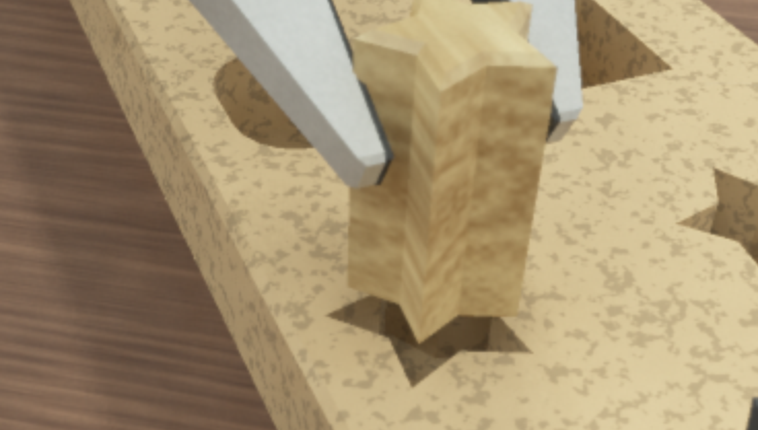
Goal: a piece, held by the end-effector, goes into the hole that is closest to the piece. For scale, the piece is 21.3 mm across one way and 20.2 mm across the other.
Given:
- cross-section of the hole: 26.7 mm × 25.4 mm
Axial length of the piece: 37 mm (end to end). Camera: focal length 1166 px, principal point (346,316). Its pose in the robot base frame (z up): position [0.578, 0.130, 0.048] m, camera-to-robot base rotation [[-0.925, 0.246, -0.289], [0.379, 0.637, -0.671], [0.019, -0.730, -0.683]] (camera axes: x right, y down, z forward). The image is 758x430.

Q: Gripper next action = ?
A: It's lined up and straight, so guide it straight in.

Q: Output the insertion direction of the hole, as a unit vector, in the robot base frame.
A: [0.00, 0.00, -1.00]

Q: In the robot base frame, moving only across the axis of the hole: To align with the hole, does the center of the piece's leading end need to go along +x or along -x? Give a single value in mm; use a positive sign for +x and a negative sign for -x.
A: 0.0

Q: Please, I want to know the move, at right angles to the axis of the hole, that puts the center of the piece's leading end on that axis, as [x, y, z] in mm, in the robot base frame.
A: [0.0, 0.0, 0.0]
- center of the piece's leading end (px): (435,289)
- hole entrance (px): (433,311)
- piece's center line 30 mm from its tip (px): (455,82)
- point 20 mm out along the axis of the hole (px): (445,185)
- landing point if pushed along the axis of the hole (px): (433,311)
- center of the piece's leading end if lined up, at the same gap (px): (435,289)
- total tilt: 0 degrees
